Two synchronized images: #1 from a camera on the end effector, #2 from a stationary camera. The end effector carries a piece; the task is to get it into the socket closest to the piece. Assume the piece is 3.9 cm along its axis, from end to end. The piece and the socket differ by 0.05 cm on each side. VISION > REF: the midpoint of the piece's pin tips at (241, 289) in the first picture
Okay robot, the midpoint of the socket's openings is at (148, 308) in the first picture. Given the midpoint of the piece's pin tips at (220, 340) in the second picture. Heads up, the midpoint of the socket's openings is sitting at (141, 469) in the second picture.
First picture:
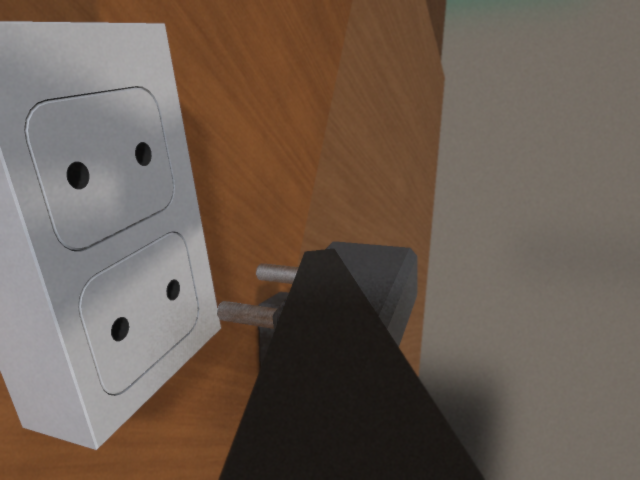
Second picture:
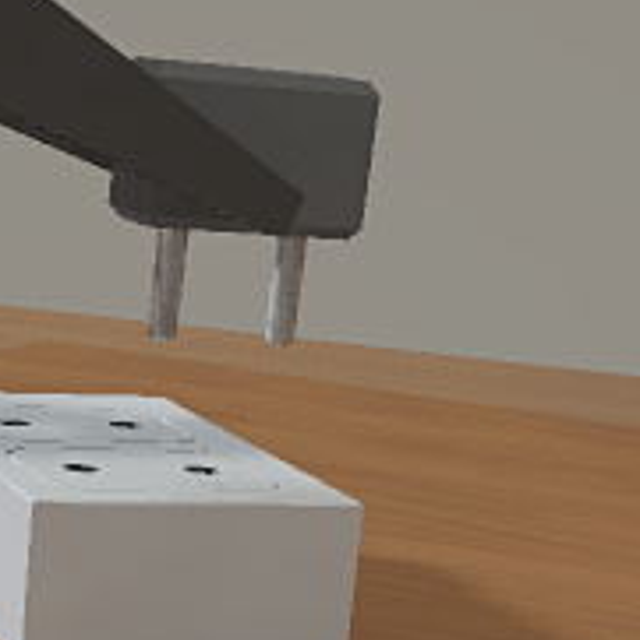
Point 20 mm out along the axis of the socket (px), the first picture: (219, 318)
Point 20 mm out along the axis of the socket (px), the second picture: (153, 334)
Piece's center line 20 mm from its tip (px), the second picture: (237, 204)
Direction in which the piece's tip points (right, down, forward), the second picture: [-0.11, 0.95, 0.31]
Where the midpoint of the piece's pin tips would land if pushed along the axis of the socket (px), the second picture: (208, 468)
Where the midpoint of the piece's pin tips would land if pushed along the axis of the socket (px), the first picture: (176, 282)

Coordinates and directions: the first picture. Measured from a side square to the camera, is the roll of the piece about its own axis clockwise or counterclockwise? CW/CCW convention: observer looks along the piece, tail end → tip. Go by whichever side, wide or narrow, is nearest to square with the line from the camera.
Counterclockwise

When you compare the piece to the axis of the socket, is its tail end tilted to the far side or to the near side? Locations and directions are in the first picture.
Far side

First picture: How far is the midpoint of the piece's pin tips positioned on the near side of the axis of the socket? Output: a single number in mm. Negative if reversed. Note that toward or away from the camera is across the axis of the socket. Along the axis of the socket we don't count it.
-8.8

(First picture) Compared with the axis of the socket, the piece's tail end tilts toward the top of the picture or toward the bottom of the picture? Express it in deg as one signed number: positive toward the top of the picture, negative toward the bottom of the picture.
-1

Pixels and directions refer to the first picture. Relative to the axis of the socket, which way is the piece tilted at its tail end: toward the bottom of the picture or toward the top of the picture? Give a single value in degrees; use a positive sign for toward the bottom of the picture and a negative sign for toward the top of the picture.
1

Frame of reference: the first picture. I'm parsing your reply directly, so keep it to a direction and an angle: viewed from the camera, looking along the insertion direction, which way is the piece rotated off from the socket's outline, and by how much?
counterclockwise 2°

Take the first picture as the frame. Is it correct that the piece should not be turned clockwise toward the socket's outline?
No
